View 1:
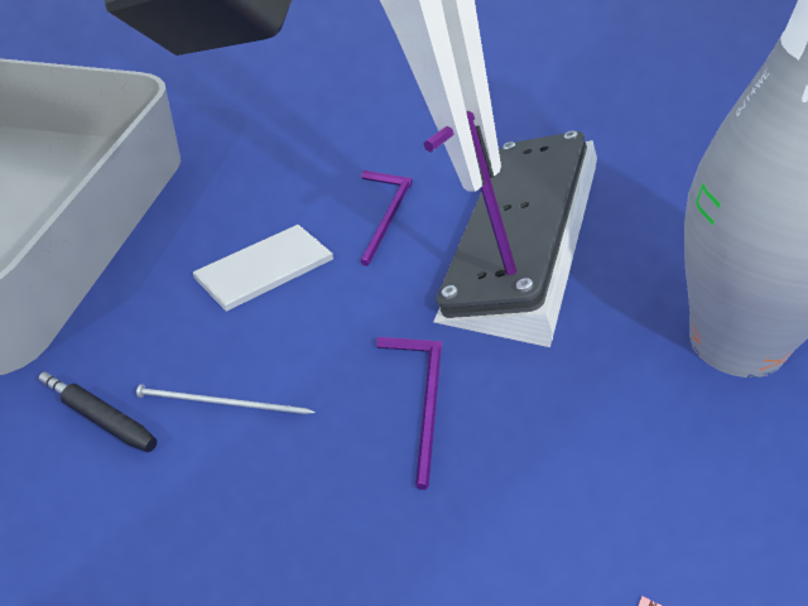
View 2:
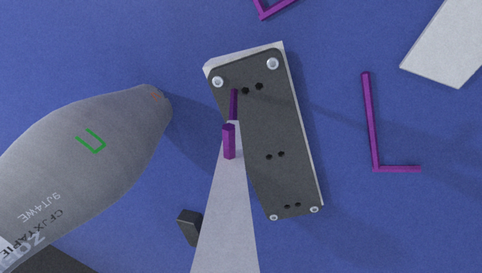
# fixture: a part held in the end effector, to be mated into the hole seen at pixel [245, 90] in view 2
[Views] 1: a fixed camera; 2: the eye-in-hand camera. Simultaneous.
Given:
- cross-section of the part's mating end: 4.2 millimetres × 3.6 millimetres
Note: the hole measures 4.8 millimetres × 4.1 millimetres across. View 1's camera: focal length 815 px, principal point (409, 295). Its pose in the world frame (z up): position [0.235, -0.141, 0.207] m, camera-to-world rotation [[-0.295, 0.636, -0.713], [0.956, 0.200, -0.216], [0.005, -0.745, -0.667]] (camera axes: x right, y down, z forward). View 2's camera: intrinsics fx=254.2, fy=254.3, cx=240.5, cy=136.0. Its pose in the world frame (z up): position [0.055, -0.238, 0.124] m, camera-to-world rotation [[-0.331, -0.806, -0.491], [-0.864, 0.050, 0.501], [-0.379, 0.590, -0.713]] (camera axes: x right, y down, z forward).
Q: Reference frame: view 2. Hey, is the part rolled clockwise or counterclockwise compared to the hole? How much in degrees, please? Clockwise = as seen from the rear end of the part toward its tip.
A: Hard to tell from this view: probably between 33° clockwise and 2° clockwise. I'd look again from closer, or from another side.
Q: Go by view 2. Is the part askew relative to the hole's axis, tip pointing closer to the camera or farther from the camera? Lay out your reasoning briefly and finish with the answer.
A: Tip at (234, 91)
20 mm back along its center line: (233, 112)
If it were straight, that would be at (231, 108)
The difference has a component of 4.2 px farther from the camera
At about 2.0 px/mm, that's 4.2 / 2.0 = 2.1 mm
Its rear end leans asin(2.1 / 20) = 6° that way, so its tip points closer to the camera
Answer: Closer
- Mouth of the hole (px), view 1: (500, 273)
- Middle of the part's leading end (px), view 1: (511, 272)
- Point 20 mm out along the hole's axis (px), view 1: (484, 229)
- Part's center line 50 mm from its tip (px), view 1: (474, 144)
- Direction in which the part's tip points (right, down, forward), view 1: [0.31, 0.84, 0.46]
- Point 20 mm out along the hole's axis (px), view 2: (244, 107)
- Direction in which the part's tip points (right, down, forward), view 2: [0.00, -0.62, 0.78]
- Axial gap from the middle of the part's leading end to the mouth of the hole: 1.3 mm
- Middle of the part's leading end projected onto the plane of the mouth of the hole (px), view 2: (234, 90)
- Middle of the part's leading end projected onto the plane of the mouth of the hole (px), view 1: (512, 275)
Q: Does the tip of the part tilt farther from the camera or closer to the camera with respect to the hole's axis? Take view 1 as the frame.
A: Closer
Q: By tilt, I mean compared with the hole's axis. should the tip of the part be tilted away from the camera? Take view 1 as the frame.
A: yes
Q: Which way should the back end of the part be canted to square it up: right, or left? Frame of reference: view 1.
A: It should be canted left.
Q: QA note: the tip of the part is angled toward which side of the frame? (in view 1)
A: Left
